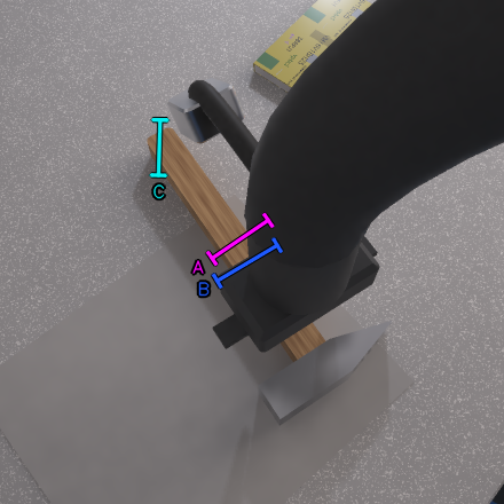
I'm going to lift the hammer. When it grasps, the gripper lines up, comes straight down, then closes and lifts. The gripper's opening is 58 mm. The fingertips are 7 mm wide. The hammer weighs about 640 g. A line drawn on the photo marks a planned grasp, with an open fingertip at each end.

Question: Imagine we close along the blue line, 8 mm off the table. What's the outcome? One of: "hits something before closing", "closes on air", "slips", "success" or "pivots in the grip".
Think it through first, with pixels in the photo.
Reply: Open fingertips: [217, 280] and [277, 245]
Way in: clear.
The fingers overlap it by 14 mm from their tips.
Width at the pads: 25 mm
Once gripped, the pads press on it head-on.
Weight: about 640 g
Center of mass: [307, 355], 92 mm horizontally from the middle of where it's gripped
That's more twist than the pads can resist.
Answer: pivots in the grip
